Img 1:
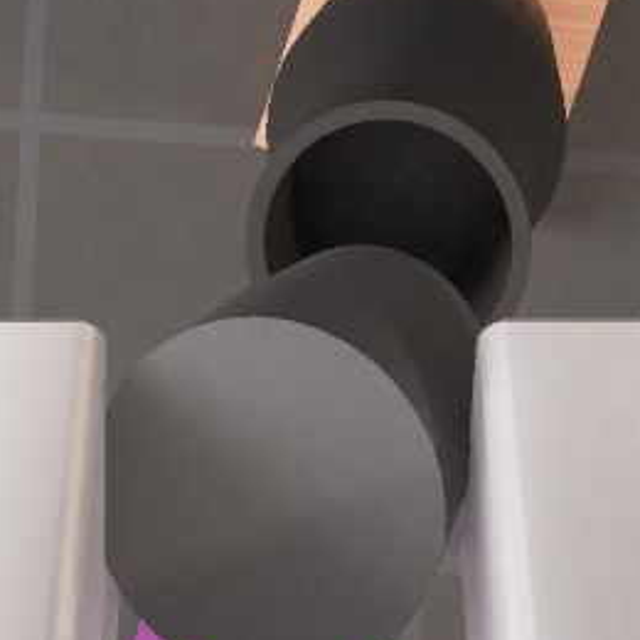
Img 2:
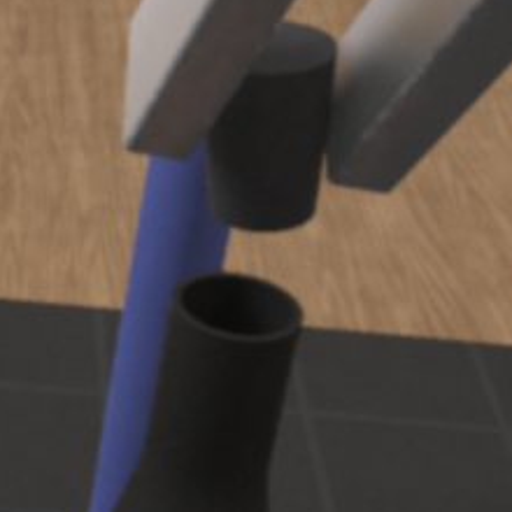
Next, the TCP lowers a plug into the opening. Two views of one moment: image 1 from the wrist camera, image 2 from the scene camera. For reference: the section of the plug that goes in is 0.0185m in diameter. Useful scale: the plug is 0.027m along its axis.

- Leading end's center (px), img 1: (367, 368)
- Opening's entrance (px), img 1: (387, 243)
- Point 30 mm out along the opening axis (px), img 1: (360, 349)
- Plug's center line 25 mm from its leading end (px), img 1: (271, 490)
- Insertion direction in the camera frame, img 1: [0.10, -0.02, 0.99]
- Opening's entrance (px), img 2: (237, 305)
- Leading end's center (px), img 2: (262, 207)
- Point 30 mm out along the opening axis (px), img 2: (271, 138)
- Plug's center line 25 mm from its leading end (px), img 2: (269, 56)
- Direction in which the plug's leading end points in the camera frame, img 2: [0.05, 0.84, 0.54]
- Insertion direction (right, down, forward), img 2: [-0.09, 0.84, 0.54]
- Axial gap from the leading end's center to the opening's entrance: 20.1 mm
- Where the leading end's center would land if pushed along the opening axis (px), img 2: (239, 317)
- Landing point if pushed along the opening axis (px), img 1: (384, 295)

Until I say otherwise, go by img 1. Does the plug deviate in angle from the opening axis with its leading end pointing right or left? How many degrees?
Right, 8°

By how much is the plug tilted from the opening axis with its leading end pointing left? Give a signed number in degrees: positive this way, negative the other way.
-8

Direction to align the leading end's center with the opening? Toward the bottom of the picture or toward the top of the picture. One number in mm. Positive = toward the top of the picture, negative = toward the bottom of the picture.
3.9

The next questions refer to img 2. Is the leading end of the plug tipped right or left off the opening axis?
Right

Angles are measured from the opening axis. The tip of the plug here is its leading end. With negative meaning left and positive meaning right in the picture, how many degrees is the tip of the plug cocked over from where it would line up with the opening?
8°
